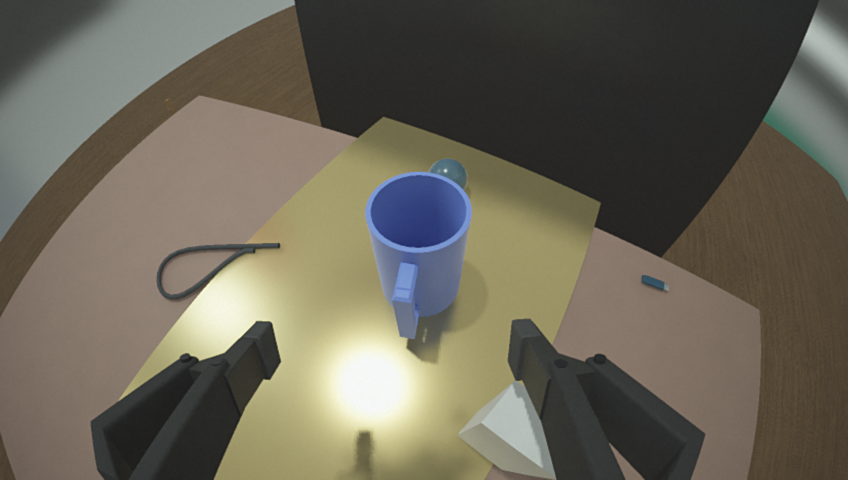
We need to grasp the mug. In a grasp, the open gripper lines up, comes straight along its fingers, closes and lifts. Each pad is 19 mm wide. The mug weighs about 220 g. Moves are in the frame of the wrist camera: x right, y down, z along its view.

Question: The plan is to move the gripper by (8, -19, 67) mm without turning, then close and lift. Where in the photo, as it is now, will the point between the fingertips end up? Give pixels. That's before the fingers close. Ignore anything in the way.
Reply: (413, 282)

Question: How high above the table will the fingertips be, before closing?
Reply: 97 mm

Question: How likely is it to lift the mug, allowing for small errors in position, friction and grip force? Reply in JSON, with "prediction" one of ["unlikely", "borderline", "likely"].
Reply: {"prediction": "borderline"}
